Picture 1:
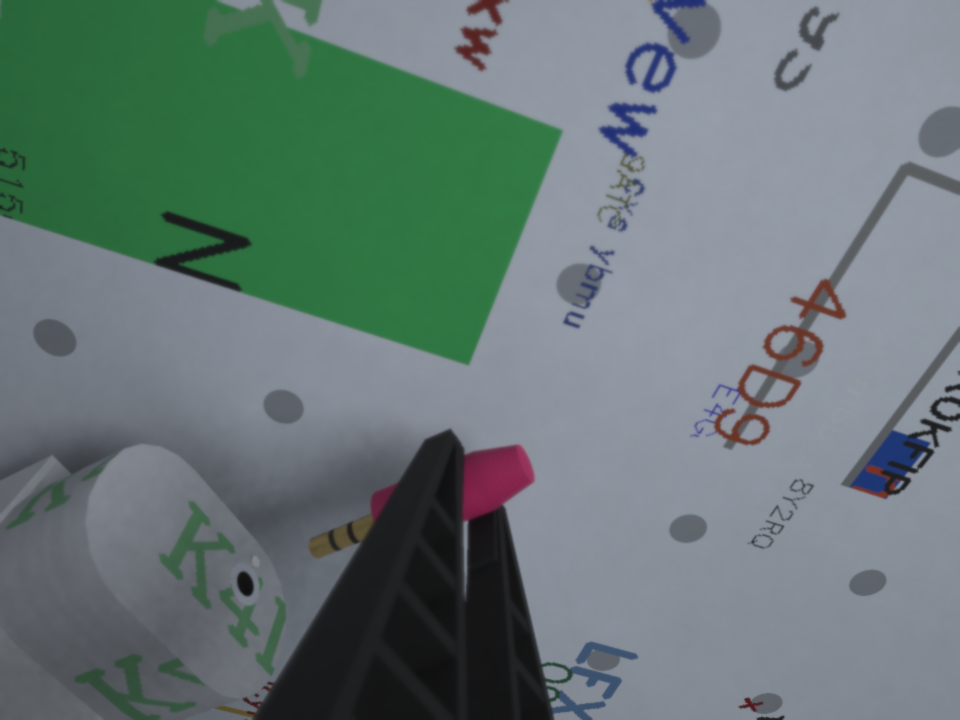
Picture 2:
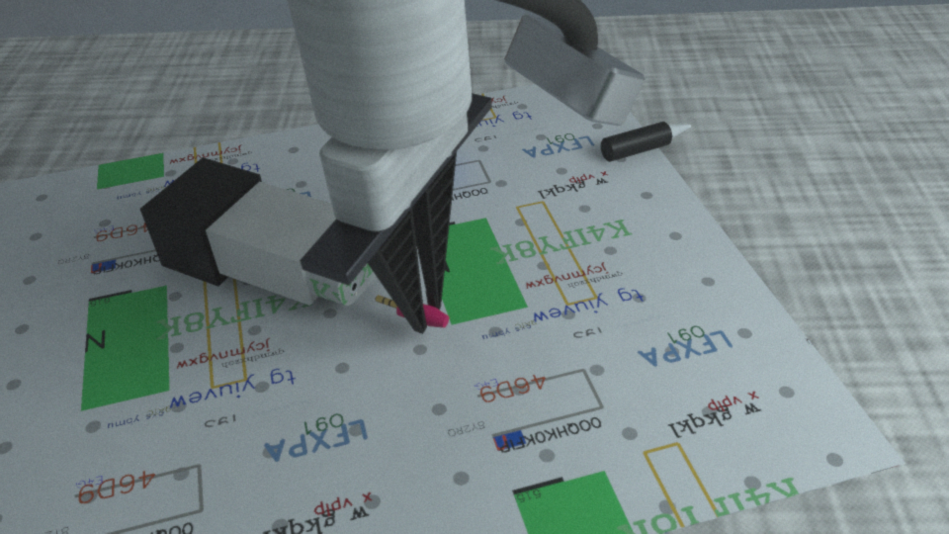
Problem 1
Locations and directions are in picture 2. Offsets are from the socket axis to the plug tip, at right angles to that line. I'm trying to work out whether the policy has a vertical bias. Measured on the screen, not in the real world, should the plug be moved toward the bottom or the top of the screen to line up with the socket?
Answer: Top
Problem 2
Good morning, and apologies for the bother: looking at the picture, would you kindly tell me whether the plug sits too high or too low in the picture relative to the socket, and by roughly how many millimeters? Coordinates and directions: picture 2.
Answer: Too low, by 2 mm
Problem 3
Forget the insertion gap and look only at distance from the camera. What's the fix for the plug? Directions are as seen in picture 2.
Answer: Move it toward the camera.
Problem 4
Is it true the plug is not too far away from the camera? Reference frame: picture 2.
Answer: No
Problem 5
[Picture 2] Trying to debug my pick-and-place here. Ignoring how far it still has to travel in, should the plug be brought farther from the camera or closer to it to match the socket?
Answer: Closer
